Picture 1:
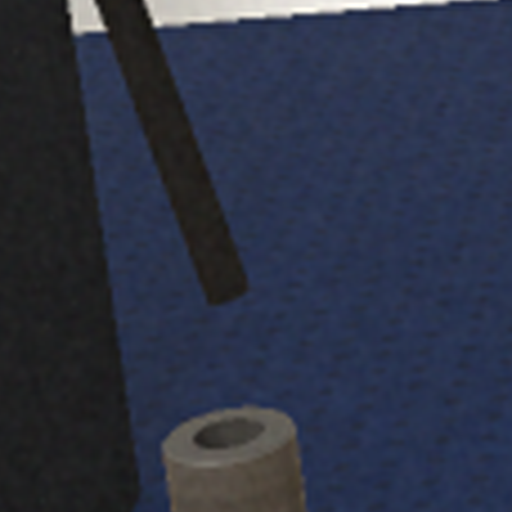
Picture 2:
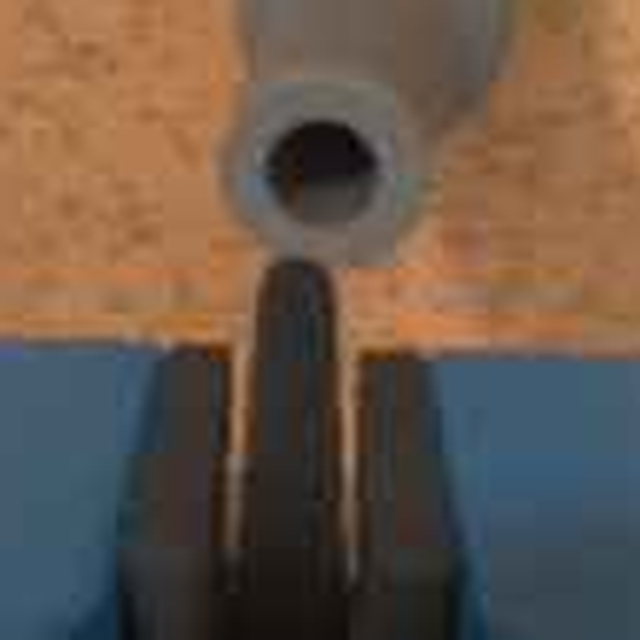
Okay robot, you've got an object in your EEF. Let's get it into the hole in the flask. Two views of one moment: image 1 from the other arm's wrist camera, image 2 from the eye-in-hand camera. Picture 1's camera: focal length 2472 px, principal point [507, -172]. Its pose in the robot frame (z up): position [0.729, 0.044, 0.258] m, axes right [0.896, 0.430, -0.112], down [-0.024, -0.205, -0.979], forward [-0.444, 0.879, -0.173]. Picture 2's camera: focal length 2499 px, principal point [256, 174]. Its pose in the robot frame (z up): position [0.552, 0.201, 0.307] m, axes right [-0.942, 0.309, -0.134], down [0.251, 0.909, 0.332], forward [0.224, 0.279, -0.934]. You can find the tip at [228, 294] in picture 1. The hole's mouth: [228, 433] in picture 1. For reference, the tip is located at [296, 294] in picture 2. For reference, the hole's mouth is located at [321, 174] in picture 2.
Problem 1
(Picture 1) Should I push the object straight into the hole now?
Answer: No. Tilt the object's tail end 12° to the right, pivoting on its tip. Move the object 2.0 mm to the left and 1.6 mm toward the viewer. Then push it straight in.
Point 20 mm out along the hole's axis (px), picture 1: [203, 254]
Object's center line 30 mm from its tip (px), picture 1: [132, 35]
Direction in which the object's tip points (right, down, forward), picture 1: [0.31, 0.93, 0.21]
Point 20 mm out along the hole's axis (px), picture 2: [284, 287]
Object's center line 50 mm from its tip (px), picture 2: [290, 558]
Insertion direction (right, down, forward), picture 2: [0.13, -0.33, 0.93]
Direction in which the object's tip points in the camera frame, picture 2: [0.02, -0.17, 0.99]
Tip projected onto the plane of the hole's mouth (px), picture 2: [323, 211]
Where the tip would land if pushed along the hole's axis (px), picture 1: [246, 424]
